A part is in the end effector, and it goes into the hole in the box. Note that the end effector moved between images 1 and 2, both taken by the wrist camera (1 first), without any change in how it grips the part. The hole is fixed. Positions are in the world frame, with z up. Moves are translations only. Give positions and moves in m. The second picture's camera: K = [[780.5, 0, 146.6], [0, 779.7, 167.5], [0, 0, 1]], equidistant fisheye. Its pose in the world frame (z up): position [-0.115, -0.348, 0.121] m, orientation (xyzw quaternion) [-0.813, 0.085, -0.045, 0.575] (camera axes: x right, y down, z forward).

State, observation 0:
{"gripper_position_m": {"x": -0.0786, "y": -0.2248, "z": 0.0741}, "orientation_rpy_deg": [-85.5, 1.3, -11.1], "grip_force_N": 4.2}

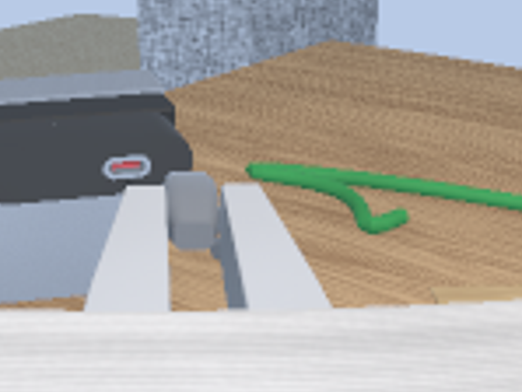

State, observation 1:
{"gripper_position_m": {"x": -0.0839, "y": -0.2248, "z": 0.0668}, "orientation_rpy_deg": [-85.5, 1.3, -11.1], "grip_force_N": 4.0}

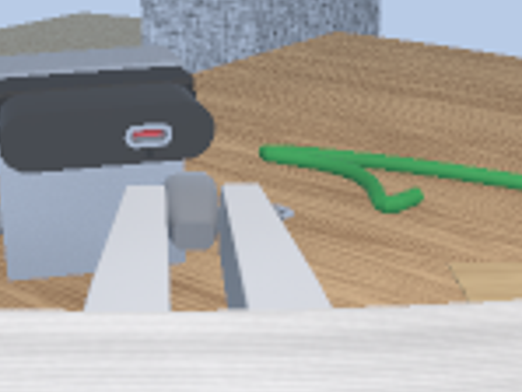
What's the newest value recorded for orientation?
[-85.5, 1.3, -11.1]

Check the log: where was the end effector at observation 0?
{"x": -0.0786, "y": -0.2248, "z": 0.0741}

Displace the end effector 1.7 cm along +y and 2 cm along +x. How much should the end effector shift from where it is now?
{"x": 0.0200, "y": 0.0170, "z": 0.0000}

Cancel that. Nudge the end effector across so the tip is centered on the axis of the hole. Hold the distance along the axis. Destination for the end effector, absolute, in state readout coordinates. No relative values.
{"x": -0.0865, "y": -0.2248, "z": 0.0677}
